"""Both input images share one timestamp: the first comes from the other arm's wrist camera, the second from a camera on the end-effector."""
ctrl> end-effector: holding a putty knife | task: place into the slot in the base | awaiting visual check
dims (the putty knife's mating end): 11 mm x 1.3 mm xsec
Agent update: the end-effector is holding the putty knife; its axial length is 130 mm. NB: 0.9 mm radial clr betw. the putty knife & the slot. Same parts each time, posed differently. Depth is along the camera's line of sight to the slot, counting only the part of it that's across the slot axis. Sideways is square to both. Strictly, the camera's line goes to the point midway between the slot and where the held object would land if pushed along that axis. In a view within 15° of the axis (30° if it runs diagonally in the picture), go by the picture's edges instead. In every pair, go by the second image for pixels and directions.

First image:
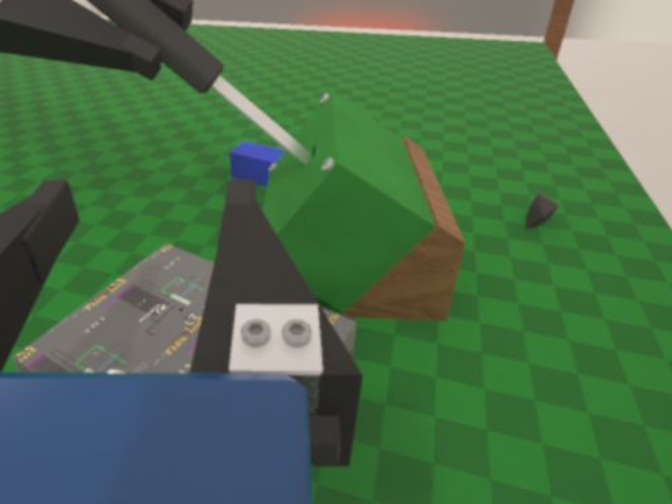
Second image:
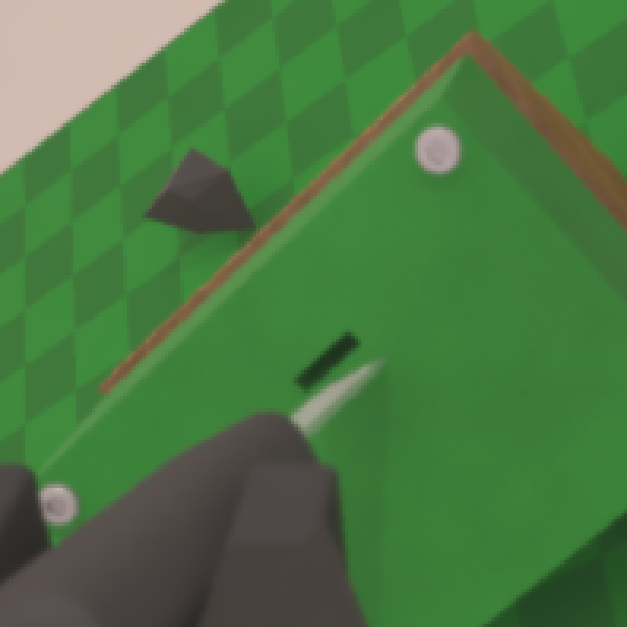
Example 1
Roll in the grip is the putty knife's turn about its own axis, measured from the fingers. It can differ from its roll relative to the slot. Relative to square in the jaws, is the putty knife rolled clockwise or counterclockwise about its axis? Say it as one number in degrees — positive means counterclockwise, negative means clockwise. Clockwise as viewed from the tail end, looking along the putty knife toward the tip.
29
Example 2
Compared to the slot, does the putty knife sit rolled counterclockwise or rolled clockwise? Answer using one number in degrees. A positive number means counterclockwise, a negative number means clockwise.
-13
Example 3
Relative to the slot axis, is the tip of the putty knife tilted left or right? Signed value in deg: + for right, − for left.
7
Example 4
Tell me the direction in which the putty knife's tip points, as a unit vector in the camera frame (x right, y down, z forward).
[0.10, -0.29, 0.95]
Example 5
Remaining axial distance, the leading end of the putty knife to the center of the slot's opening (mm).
0.3 mm

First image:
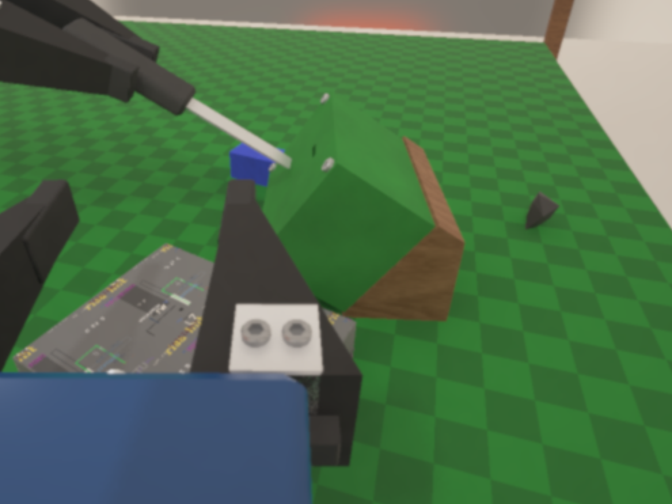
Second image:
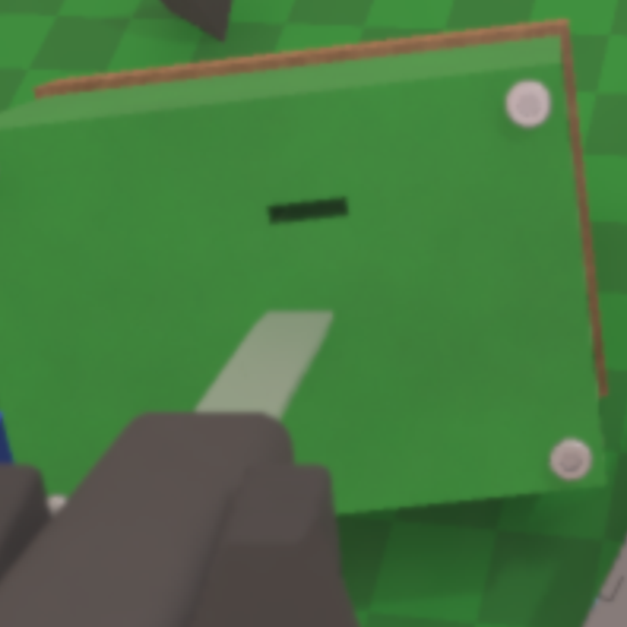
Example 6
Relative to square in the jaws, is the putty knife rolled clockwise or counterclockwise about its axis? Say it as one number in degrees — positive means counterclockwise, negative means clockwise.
0
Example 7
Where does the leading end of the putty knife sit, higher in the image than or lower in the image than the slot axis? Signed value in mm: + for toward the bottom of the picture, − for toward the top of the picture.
15.3
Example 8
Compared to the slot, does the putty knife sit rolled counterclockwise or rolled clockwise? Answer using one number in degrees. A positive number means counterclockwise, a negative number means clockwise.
-6
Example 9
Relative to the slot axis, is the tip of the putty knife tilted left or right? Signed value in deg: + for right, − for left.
1
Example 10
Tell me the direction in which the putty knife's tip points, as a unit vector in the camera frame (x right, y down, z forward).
[0.02, -0.39, 0.92]
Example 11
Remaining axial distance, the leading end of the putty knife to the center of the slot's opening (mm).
5.0 mm

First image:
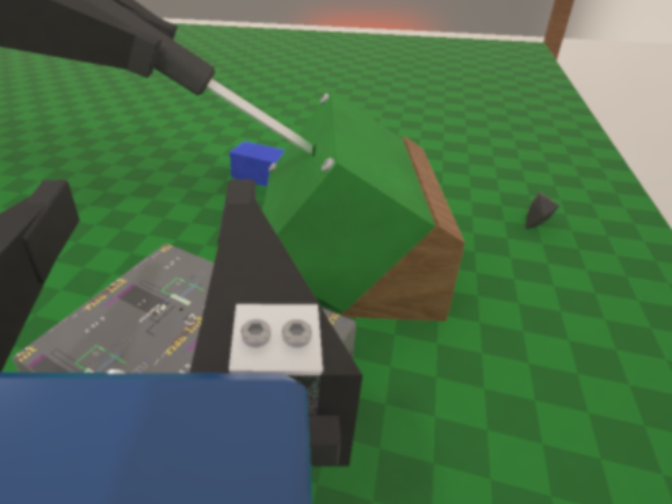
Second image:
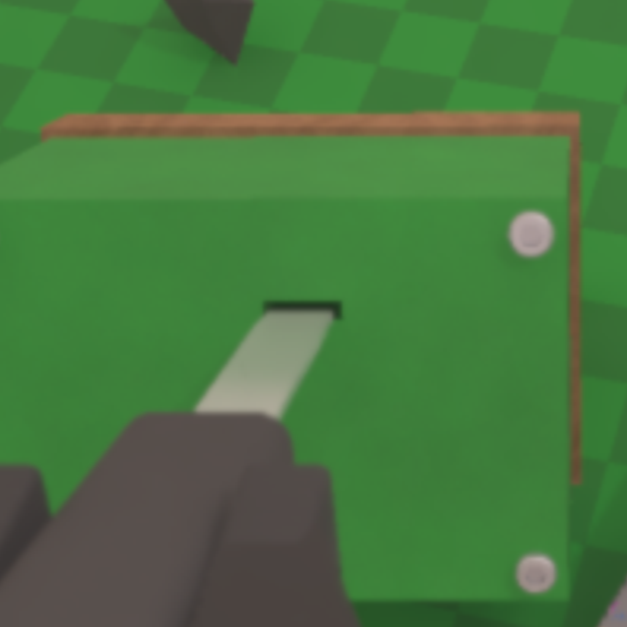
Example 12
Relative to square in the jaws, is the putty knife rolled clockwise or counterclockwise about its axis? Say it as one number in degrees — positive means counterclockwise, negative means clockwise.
0
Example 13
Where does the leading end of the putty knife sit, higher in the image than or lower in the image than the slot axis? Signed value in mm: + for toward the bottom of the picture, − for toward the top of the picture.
0.0
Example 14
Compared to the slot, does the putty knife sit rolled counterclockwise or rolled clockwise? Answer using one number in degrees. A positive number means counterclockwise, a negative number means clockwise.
0
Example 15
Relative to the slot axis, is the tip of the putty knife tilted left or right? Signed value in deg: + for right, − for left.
0
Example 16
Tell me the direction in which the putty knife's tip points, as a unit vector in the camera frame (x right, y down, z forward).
[0.02, -0.39, 0.92]
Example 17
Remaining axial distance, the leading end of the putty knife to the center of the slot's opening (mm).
1.4 mm

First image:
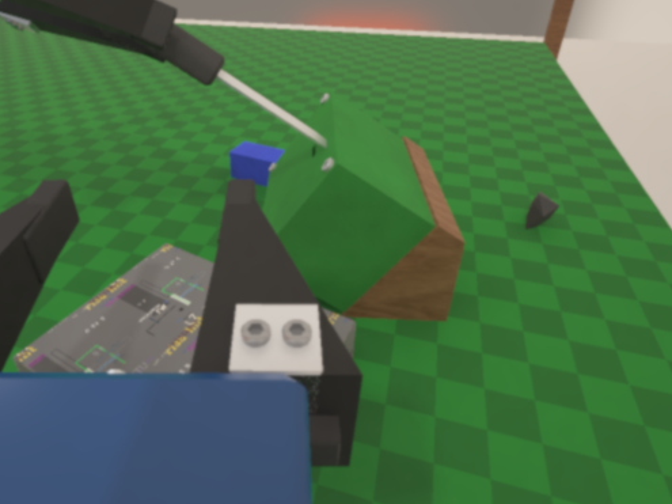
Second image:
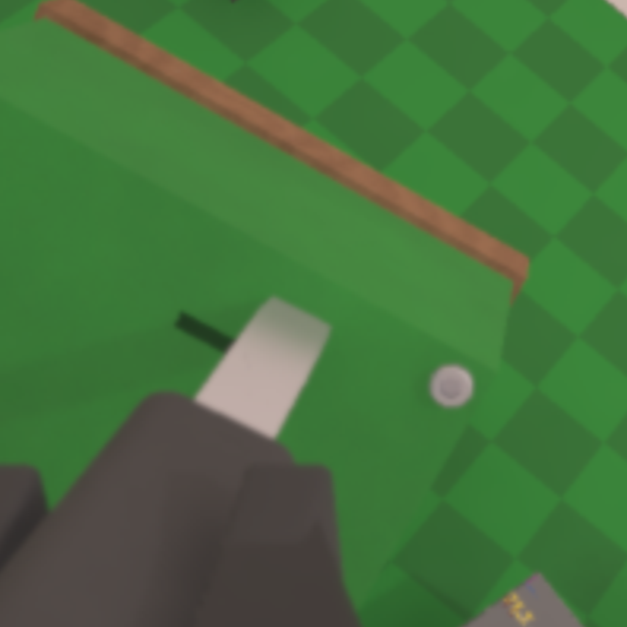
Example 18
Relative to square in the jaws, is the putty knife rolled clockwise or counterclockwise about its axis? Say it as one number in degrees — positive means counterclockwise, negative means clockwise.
-29
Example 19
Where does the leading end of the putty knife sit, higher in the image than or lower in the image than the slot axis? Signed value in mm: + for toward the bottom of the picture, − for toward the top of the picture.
-4.2
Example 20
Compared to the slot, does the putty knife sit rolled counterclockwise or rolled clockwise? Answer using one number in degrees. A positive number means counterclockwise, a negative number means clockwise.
2
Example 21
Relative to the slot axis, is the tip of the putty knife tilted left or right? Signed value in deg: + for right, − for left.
0
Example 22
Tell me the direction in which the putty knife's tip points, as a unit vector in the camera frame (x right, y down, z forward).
[0.02, -0.39, 0.92]
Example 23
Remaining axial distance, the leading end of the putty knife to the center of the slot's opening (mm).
0.1 mm

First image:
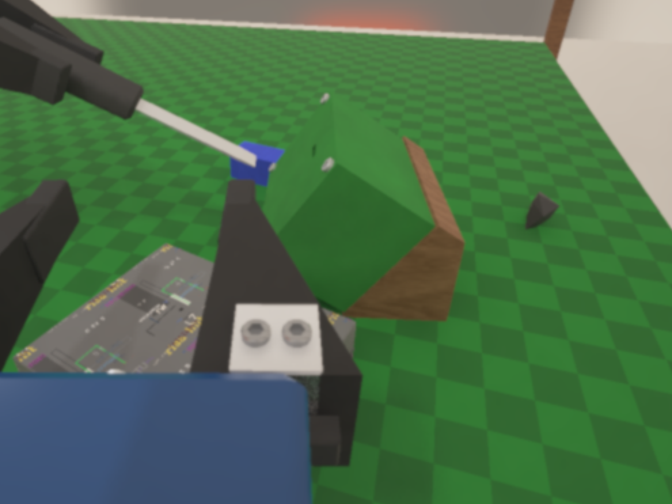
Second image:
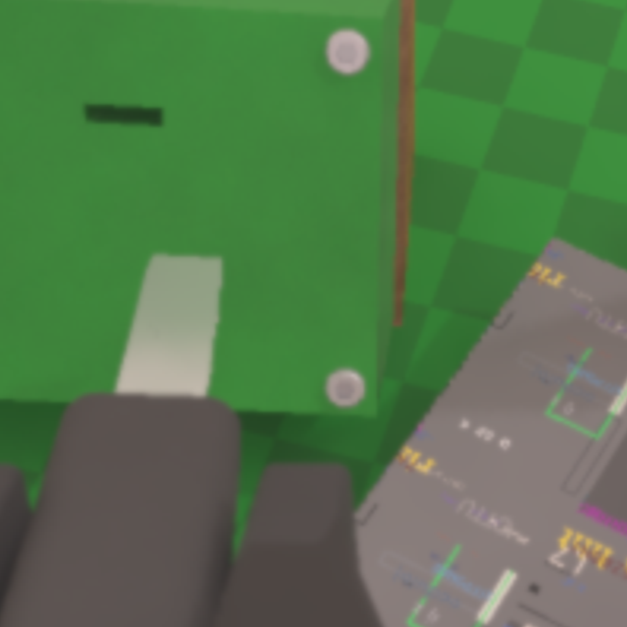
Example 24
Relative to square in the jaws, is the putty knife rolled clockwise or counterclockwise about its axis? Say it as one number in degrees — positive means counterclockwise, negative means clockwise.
-7
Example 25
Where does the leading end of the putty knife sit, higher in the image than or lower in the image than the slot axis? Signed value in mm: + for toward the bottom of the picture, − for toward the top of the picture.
17.4
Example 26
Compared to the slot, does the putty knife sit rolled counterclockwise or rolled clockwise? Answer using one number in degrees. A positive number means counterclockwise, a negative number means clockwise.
-2
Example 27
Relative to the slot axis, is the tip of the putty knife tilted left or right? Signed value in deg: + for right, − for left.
-6
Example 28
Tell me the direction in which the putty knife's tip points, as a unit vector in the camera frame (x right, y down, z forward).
[-0.15, -0.48, 0.86]
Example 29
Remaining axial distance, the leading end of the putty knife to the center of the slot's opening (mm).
24.7 mm

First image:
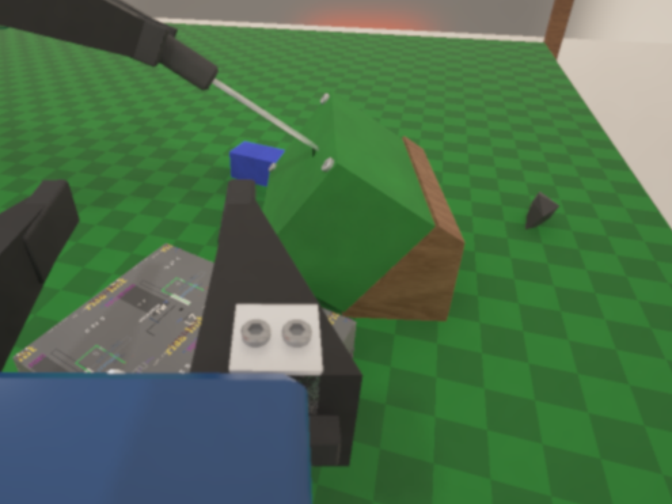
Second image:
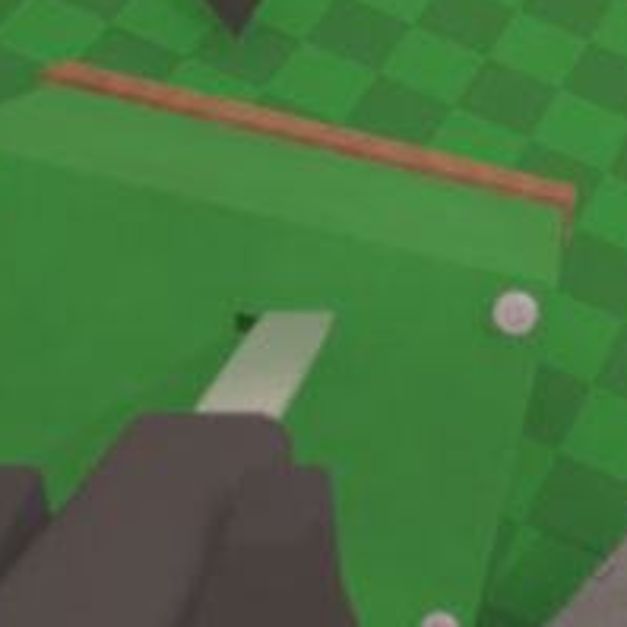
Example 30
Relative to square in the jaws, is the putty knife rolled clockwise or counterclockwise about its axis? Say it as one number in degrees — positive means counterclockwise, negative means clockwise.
0
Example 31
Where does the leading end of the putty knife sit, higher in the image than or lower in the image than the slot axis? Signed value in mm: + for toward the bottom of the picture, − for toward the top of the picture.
-3.0
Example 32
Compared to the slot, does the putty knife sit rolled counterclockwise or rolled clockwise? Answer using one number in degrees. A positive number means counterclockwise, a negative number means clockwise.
14
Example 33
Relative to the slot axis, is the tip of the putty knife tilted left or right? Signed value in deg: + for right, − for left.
0
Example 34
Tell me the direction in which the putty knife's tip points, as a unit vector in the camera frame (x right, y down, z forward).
[0.02, -0.39, 0.92]
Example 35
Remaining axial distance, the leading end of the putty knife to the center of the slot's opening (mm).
0.3 mm
